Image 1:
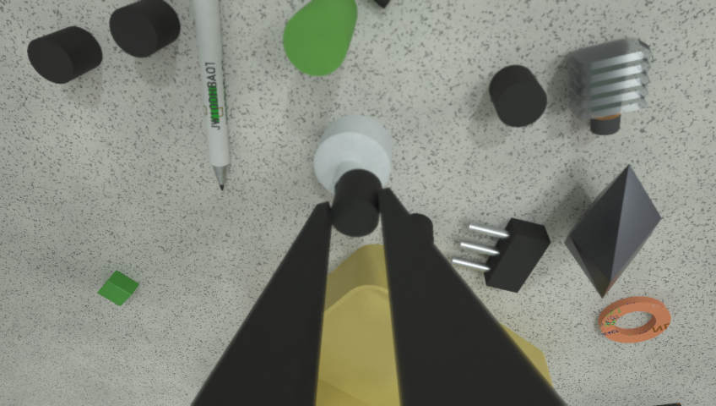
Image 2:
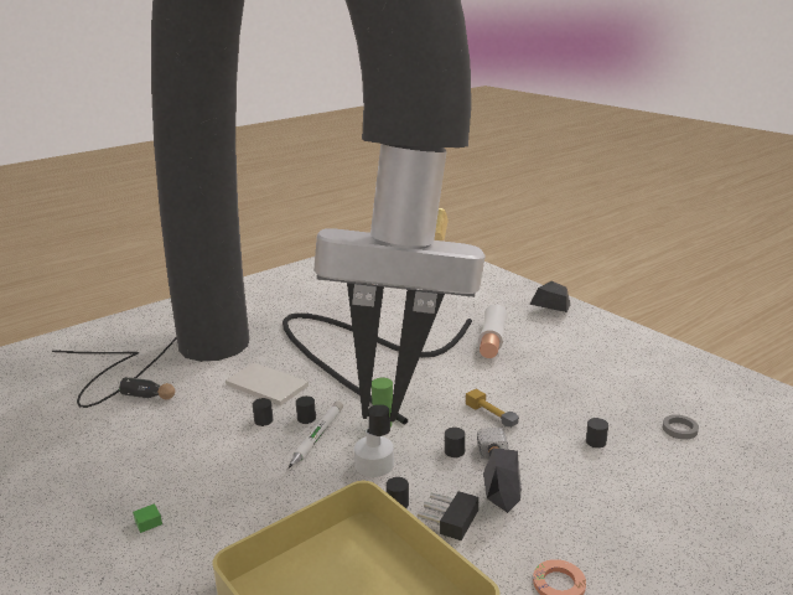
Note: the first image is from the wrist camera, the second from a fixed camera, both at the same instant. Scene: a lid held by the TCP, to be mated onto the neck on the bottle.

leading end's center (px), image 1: [359, 187]
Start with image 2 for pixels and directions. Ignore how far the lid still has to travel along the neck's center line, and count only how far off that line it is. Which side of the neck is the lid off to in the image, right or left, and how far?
Right, 5.6 mm
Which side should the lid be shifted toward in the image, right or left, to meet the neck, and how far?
Left, 5.6 mm
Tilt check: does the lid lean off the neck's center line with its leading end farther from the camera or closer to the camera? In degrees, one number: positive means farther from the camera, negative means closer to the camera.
0
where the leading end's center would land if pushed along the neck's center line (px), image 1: [359, 187]
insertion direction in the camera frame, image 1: [0.11, -0.58, 0.81]
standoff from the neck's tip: 0.1 mm
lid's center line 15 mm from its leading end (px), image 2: [379, 415]
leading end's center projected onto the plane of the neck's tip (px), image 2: [379, 430]
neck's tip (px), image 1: [346, 189]
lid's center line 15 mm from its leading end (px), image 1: [355, 210]
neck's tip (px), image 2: [373, 430]
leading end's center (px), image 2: [379, 430]
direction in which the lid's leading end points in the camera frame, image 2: [0.03, 0.91, 0.42]
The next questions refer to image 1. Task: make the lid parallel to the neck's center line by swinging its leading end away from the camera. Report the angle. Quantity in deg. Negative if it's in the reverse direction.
0
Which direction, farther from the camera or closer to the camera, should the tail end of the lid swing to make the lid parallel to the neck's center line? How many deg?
0°
